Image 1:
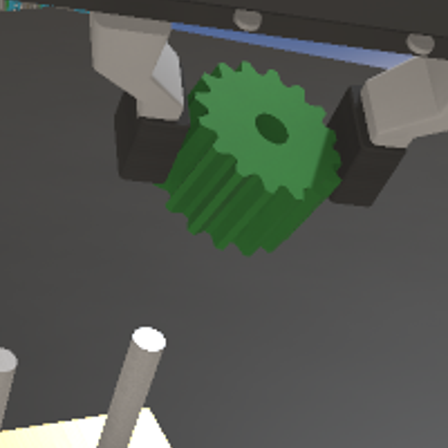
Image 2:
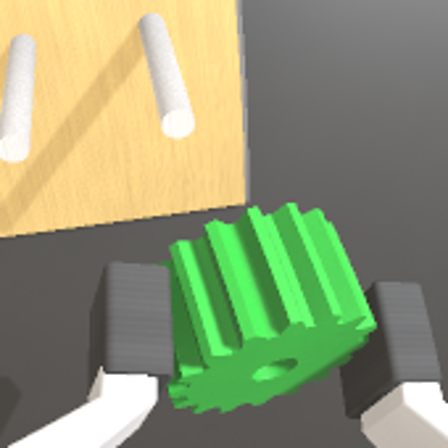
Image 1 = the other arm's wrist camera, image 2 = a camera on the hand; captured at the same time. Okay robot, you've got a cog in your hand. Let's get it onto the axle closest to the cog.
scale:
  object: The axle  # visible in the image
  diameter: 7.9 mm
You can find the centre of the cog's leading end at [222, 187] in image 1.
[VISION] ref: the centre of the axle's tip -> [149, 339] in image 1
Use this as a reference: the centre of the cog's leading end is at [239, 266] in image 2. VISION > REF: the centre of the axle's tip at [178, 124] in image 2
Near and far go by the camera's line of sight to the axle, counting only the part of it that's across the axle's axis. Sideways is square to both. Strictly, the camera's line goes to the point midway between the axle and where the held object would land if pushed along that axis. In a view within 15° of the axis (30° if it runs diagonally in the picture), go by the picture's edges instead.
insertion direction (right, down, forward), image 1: [-0.20, 0.71, 0.68]
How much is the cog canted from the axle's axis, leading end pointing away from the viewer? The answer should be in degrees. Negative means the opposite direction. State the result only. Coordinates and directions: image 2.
-17
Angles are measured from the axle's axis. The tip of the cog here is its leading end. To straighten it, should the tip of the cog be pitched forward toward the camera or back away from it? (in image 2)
The tip should be pitched back away from the camera.
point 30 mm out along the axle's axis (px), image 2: [198, 208]
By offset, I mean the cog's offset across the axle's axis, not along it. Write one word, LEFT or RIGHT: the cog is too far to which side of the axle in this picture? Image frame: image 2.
RIGHT
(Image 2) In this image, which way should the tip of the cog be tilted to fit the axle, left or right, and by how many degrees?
Right, 6 degrees
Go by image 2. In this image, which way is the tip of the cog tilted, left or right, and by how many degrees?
Left, 6 degrees
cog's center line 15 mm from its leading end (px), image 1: [258, 144]
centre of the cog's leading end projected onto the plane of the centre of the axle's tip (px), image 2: [200, 123]
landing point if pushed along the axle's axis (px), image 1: [168, 338]
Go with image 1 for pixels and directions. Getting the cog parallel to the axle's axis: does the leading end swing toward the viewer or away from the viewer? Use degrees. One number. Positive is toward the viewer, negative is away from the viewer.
7
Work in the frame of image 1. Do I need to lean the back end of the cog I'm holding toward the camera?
No.
